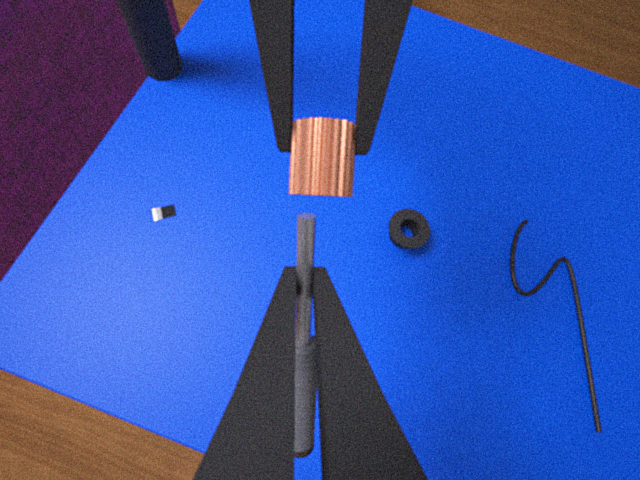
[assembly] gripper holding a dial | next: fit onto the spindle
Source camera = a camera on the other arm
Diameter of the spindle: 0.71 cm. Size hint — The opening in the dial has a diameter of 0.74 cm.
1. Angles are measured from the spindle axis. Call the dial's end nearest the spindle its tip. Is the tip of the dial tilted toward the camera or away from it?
toward

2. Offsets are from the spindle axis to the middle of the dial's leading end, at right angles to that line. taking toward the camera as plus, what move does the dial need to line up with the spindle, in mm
-2.9 mm

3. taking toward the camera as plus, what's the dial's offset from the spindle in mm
+2.9 mm

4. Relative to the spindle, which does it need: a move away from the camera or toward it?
away

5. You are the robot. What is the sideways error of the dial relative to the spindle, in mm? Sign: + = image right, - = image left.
+4.8 mm
